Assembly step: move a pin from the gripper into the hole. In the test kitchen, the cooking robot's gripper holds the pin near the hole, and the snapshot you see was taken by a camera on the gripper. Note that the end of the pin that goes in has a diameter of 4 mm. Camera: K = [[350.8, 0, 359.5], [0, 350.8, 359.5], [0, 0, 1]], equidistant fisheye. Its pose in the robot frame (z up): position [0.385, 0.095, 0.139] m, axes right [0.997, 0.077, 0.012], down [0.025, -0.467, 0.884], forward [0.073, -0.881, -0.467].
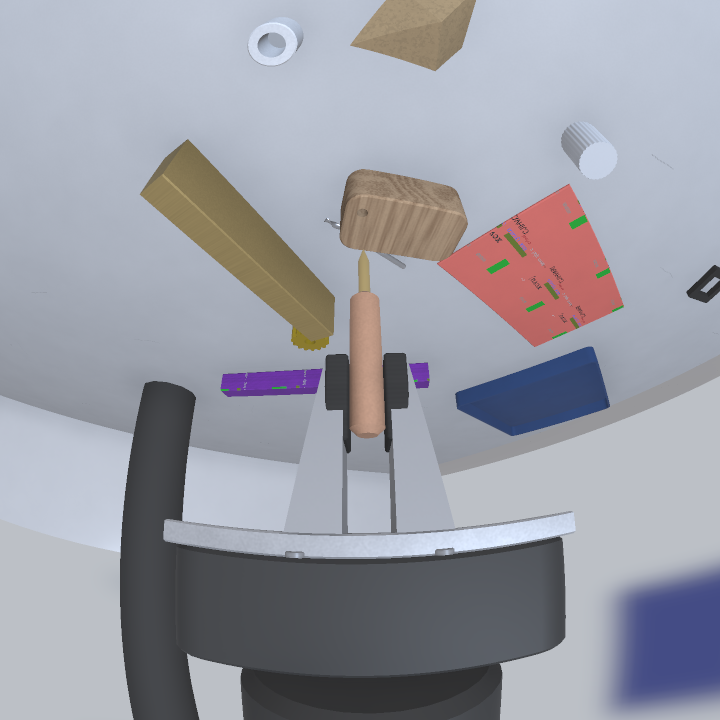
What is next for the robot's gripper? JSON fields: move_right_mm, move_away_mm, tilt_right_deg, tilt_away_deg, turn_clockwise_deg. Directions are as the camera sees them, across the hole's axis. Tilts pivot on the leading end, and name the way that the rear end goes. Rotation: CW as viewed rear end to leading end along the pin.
{"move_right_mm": 0.0, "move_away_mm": 0.0, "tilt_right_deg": 0, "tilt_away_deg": 0, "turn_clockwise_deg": 0}

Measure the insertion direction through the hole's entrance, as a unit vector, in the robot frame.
[0.00, 0.00, -1.00]

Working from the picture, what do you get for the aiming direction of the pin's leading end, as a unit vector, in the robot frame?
[0.00, 0.00, -1.00]
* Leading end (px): [363, 250]
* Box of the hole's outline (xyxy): [356, 208, 367, 217]
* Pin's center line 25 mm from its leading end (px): [364, 303]
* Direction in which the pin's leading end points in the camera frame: [-0.01, -0.88, 0.47]
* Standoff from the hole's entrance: 22.7 mm
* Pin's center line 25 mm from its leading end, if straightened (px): [364, 303]
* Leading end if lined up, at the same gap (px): [363, 250]
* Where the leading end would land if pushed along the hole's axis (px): [362, 212]
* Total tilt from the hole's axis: 0°
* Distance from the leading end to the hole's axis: 0.0 mm
